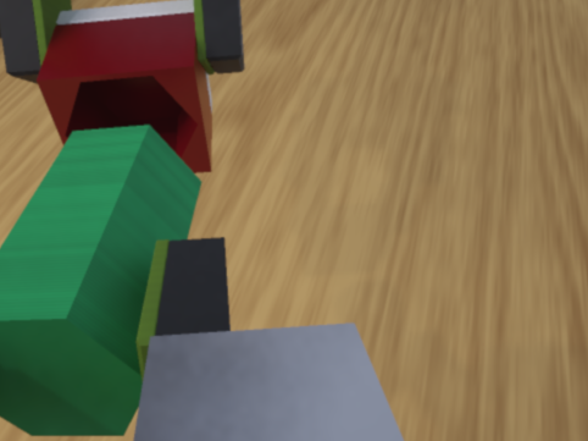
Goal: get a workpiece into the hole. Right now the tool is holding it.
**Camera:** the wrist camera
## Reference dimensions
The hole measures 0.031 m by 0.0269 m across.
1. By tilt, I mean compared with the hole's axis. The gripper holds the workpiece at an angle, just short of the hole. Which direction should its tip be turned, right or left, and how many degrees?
Left, 9 degrees
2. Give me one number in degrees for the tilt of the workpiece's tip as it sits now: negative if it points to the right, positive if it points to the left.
-9°
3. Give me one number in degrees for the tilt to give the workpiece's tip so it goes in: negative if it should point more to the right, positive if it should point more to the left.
+9°
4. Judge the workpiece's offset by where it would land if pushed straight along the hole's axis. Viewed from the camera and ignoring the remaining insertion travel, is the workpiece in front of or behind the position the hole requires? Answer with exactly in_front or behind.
in_front
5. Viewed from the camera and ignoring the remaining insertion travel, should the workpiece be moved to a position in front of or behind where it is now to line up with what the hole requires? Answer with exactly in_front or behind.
behind
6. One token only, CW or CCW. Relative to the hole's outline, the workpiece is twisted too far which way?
CCW
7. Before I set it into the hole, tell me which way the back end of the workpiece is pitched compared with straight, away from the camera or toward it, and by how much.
Toward the camera by 7°
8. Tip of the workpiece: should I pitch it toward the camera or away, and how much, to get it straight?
Toward, 7°
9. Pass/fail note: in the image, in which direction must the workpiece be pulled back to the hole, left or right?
Left
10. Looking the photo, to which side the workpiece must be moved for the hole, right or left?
Left
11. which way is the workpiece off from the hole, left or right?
right
